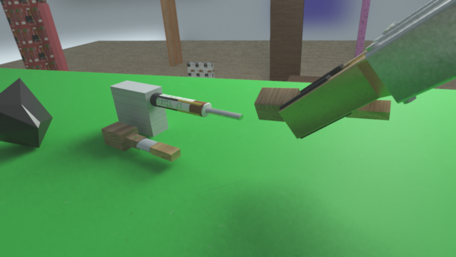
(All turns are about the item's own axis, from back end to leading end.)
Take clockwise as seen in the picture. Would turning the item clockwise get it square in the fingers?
Yes
